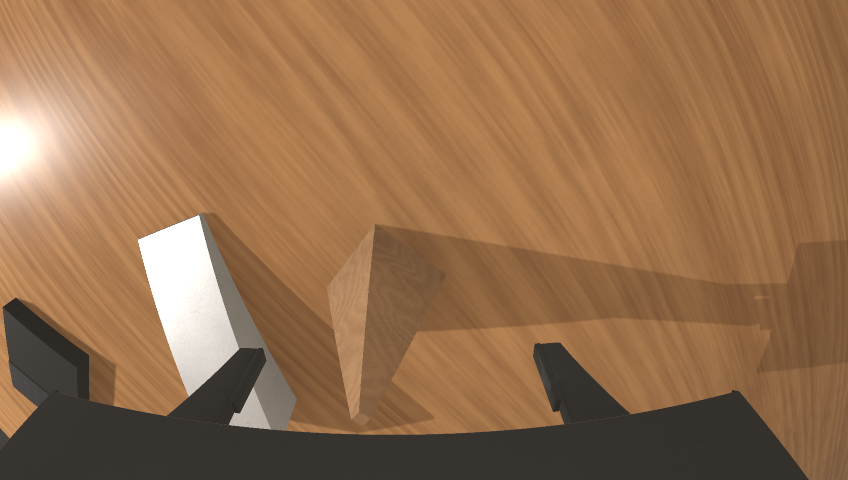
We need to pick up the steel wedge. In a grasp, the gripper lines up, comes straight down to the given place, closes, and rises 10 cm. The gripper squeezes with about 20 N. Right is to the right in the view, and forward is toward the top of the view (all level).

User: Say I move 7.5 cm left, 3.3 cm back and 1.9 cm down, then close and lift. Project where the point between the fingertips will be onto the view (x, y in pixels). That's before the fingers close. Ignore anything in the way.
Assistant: (210, 384)

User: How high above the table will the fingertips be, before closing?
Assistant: 2.2 cm

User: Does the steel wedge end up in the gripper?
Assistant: No.

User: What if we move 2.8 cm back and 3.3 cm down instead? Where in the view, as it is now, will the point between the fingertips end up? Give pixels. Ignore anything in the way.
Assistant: (403, 364)

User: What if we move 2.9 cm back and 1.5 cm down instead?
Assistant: (401, 397)

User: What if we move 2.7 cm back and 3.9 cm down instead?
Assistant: (403, 351)
